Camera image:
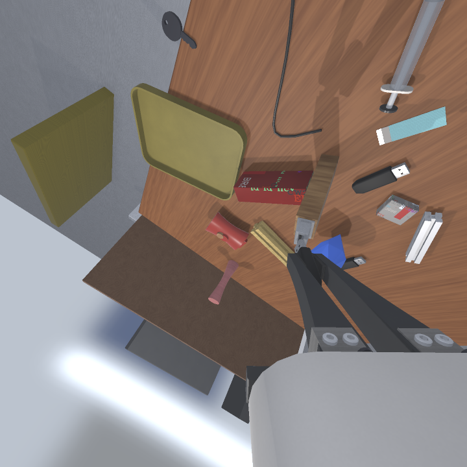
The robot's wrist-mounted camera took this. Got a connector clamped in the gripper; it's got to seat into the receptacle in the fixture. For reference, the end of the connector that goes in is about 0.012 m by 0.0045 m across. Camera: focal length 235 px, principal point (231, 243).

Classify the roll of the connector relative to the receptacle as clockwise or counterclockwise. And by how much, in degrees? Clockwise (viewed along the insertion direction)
Hard to tell from this view: somewhere between 34.0° clockwise and 6.0° clockwise. I'd look again from closer, or from another side.

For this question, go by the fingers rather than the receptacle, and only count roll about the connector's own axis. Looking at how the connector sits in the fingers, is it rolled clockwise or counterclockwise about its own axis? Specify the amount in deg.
Can't tell exactly from this view: probably between 33.0° clockwise and 4.0° clockwise. A closer look or another angle would help.
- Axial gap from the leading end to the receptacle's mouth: 5 mm
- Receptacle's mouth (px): (300, 239)
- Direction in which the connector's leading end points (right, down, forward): [0.01, -0.67, 0.75]

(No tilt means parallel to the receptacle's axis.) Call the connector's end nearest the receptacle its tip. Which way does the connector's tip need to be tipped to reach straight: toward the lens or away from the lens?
Toward the lens, by 14.0°.

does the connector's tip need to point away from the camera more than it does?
no

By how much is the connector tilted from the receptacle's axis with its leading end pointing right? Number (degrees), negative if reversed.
-24.4

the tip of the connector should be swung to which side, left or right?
right
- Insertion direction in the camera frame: [0.43, -0.74, 0.52]
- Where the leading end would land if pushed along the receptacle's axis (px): (300, 240)
